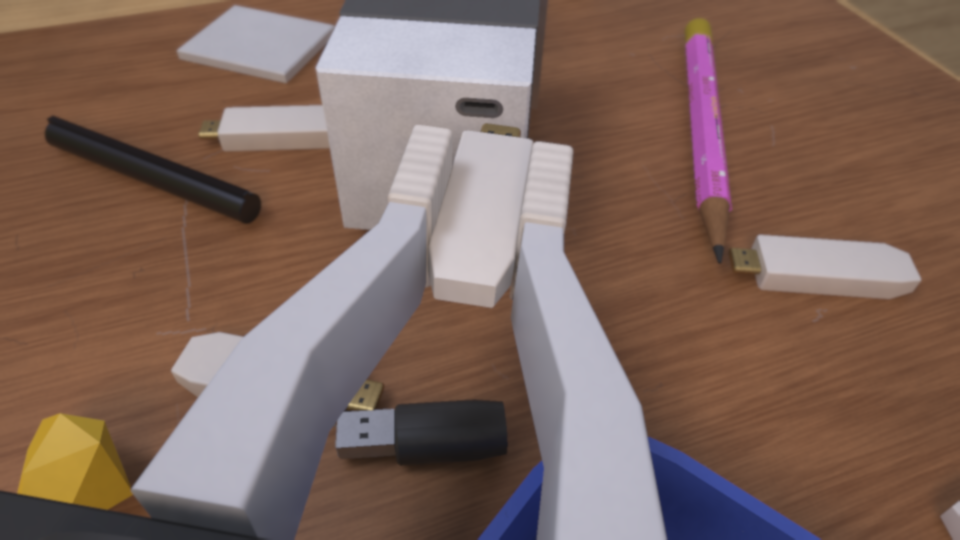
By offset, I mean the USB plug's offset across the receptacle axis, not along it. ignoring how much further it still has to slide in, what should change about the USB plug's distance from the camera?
make it farther

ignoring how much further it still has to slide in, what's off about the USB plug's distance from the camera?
it's too close

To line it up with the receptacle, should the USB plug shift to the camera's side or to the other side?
the other side

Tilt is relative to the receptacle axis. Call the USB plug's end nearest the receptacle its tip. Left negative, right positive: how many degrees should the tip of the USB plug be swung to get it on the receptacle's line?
-3.4°

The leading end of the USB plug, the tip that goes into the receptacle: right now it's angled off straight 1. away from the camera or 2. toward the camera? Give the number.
1

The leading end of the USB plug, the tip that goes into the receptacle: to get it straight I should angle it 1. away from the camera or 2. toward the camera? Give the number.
2

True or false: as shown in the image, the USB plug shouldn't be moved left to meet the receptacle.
False
